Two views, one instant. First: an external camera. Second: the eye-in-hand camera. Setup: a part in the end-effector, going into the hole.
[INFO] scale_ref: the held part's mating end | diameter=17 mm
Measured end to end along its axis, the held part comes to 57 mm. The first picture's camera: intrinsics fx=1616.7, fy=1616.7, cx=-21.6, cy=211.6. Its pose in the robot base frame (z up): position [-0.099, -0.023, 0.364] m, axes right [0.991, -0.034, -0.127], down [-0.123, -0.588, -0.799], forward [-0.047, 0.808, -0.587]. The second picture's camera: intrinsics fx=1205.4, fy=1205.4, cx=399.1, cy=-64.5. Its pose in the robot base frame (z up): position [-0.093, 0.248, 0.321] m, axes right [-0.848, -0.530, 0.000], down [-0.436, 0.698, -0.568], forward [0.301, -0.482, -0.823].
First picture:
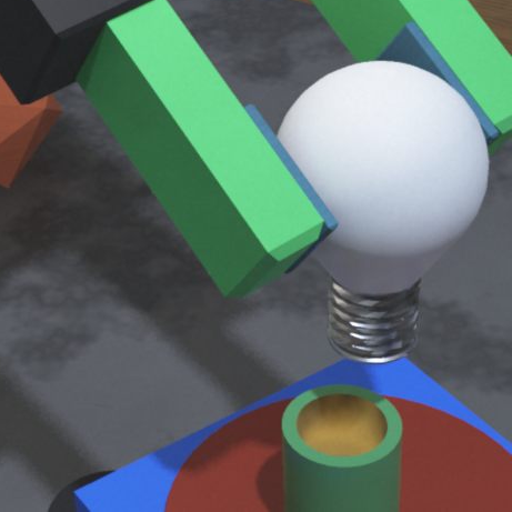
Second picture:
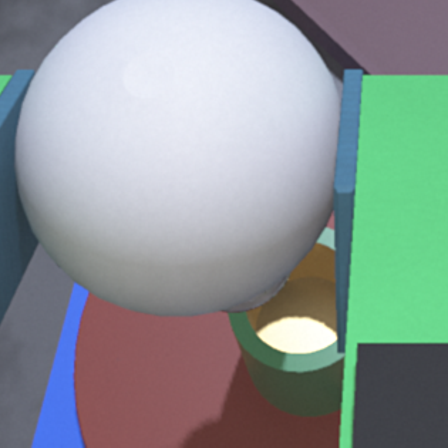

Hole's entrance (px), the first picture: (341, 424)
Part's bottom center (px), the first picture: (371, 338)
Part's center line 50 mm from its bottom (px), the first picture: (380, 112)
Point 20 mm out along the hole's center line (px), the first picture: (342, 347)
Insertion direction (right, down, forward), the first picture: [0.13, 0.80, 0.59]
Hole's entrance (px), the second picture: (301, 295)
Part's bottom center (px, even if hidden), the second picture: (238, 255)
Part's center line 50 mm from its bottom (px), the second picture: (163, 105)
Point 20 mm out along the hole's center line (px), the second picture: (291, 249)
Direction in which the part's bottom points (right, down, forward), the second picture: [0.05, 0.55, 0.84]
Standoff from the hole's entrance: 17.6 mm
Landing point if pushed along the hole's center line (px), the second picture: (251, 295)
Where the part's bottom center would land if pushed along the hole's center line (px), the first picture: (370, 406)
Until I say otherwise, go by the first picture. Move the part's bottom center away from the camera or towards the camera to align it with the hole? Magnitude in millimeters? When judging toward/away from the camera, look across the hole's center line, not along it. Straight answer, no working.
Towards, 5.5 mm
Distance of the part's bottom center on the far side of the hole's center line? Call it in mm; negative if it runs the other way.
5.5
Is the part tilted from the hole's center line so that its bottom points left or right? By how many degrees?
Left, 0.9°
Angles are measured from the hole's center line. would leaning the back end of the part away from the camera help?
no
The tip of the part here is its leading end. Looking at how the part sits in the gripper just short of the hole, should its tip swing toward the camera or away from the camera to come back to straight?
Its tip should swing 3.0° away from the camera.
